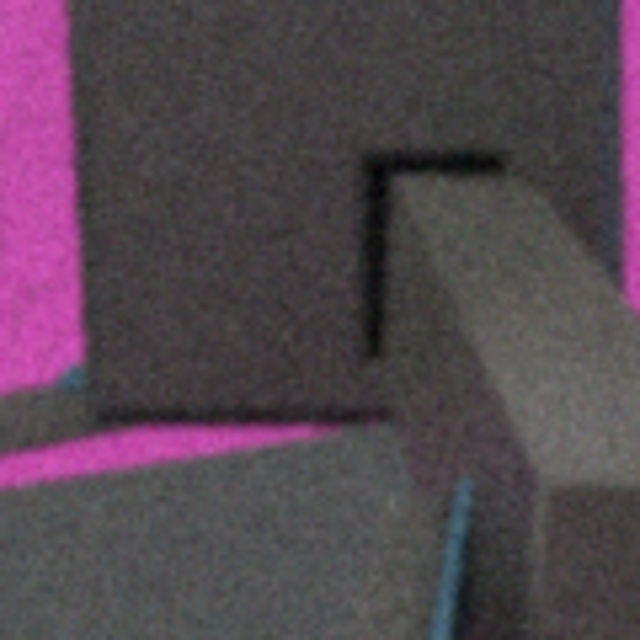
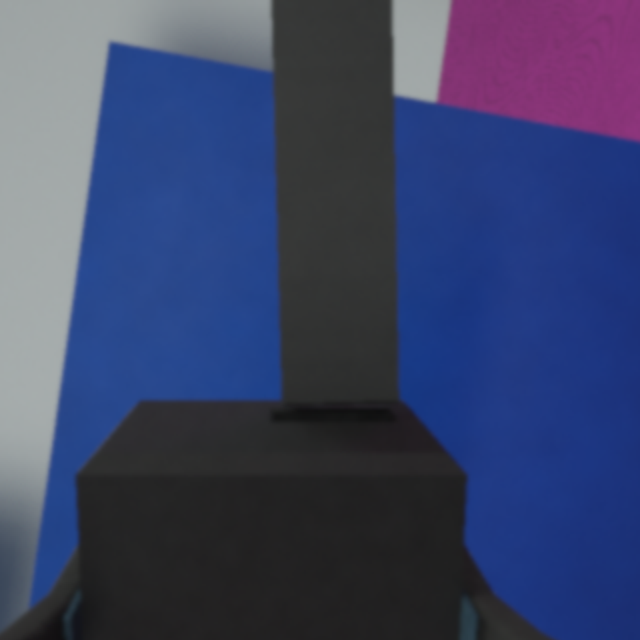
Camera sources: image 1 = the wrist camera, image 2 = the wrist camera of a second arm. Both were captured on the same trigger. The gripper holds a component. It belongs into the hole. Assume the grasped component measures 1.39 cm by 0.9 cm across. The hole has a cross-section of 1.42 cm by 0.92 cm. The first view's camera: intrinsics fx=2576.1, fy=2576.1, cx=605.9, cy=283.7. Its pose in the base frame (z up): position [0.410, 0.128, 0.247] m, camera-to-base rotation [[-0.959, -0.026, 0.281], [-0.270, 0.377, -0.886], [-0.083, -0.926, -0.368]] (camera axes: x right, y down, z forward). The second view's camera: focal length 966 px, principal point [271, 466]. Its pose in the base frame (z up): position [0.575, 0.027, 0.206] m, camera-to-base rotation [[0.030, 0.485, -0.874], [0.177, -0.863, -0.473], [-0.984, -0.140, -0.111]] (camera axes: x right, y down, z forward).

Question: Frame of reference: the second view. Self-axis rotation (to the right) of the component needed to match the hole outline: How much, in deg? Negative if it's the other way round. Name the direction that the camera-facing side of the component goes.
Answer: +4
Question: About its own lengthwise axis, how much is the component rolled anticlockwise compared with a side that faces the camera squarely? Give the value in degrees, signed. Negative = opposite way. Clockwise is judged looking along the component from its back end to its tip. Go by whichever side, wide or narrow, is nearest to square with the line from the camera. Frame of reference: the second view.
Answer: 0
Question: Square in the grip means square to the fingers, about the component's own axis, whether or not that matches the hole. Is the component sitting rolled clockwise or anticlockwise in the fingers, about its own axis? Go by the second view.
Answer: clockwise
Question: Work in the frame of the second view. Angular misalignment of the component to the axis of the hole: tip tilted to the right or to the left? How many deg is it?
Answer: 2 degrees right
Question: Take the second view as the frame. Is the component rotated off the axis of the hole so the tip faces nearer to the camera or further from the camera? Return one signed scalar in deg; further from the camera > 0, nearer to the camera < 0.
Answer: -9
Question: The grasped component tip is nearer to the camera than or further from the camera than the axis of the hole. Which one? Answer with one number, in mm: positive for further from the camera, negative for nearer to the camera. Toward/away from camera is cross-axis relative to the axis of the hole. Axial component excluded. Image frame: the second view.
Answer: +1
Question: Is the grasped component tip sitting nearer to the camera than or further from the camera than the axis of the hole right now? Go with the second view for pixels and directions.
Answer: further
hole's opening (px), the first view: [434, 262]
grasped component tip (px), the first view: [455, 280]
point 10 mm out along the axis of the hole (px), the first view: [424, 294]
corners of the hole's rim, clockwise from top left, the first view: [362, 158], [502, 157], [505, 364], [368, 365]
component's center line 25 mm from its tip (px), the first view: [496, 361]
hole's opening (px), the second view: [332, 414]
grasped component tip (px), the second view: [340, 404]
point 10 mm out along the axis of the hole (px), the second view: [333, 331]
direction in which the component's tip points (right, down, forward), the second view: [0.03, 1.00, 0.07]
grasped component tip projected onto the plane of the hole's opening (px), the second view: [340, 412]
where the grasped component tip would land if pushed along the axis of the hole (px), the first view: [456, 277]
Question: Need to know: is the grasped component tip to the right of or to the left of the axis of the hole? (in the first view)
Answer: right
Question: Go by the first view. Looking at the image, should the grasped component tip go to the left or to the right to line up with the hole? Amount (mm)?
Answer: 1 mm left
